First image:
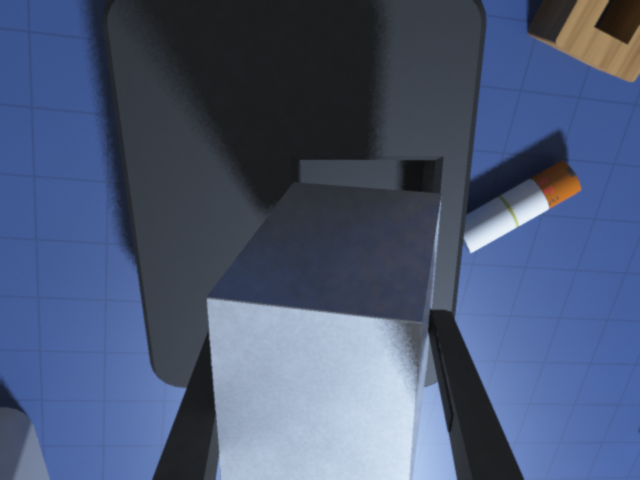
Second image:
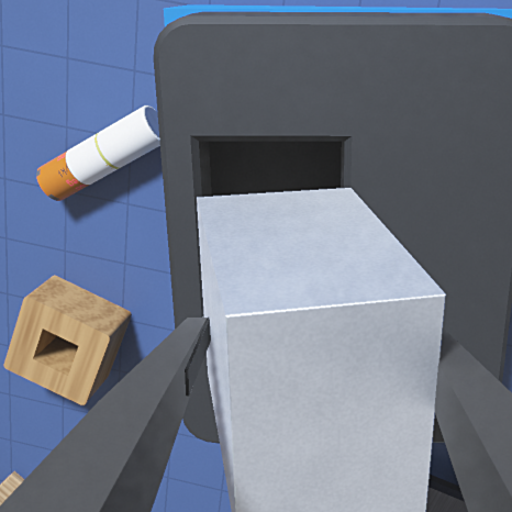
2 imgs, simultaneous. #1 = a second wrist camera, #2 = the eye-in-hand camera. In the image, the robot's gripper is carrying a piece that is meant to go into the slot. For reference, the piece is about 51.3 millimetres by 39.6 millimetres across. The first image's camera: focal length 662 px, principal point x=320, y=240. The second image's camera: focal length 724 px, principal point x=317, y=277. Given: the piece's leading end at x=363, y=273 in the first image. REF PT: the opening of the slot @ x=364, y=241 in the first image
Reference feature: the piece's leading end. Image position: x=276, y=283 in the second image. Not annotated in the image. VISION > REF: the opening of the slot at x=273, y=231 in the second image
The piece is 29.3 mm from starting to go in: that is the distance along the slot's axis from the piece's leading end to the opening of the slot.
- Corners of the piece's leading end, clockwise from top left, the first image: x=294, y=181, x=441, y=193, x=427, y=358, x=296, y=341
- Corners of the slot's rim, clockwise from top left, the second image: x=197, y=142, x=344, y=142, x=341, y=312, x=207, y=312
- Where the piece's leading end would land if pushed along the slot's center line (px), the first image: x=357, y=228
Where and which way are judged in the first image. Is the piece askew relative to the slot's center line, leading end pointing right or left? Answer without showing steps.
Right
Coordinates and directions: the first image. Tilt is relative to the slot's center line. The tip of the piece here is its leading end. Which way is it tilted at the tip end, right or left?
right
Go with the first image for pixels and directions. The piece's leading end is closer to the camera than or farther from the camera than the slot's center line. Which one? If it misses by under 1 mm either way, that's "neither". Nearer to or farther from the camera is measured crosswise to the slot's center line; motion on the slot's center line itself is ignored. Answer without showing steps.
Closer
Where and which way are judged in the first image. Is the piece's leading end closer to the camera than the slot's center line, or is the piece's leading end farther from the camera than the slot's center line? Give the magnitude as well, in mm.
Closer, 5 mm
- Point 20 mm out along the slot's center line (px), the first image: x=368, y=271
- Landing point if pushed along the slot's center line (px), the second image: x=280, y=245
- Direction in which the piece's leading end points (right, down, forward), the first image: [0.22, -0.41, 0.89]
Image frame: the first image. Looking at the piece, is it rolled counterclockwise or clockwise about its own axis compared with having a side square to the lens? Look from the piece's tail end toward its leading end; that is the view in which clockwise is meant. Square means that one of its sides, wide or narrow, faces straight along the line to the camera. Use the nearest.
Counterclockwise
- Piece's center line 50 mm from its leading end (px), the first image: x=326, y=378
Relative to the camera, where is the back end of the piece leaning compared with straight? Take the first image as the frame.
Toward the camera
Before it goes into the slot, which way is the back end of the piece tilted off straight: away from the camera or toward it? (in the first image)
The back end is tilted 4° toward the camera.
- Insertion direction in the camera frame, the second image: [-0.01, -0.39, 0.92]
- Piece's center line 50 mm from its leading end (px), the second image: x=318, y=383
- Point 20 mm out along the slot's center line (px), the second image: x=269, y=255
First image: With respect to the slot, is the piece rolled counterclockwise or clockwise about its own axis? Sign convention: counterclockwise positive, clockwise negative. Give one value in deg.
0
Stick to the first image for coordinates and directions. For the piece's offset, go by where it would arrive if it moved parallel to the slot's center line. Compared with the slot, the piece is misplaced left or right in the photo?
Left
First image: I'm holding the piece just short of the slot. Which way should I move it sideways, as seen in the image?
Right.
